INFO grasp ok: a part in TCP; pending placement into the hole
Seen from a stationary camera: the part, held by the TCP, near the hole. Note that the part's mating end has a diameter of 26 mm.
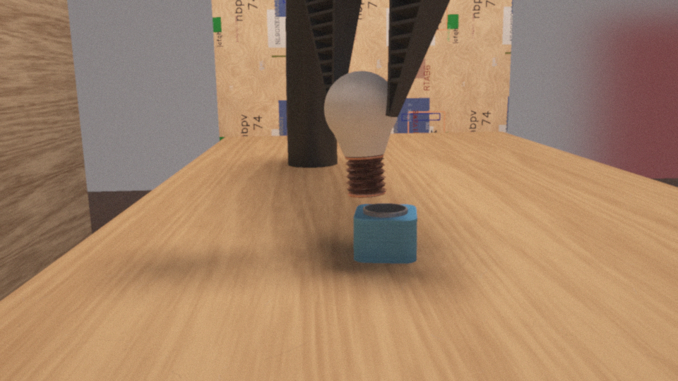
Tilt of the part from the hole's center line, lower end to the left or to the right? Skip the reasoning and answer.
Right

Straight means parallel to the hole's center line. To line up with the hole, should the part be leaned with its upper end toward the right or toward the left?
Its upper end should be leaned toward the right.

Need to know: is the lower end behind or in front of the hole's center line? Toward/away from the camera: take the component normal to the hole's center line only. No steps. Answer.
In front
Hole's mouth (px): [385, 207]
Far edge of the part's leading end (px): [367, 191]
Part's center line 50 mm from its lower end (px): [361, 116]
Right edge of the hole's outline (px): [405, 207]
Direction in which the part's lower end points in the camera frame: [0.07, 0.98, 0.16]
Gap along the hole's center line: 12.3 mm
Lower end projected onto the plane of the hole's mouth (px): [367, 212]
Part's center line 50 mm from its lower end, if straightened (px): [366, 116]
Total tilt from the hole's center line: 4°
